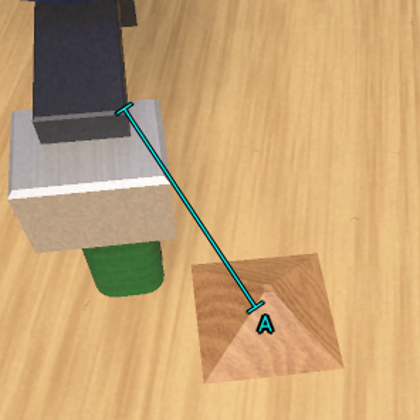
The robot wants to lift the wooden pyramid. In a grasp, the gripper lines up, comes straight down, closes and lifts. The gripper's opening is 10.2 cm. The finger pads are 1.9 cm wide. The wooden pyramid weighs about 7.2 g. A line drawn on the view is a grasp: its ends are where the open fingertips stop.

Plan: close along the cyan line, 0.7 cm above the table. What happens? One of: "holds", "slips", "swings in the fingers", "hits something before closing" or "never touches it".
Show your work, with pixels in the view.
Open fingertips: (124, 108) and (255, 307)
Way in: a finger hits the wooden pyramid at (271, 286).
Answer: hits something before closing
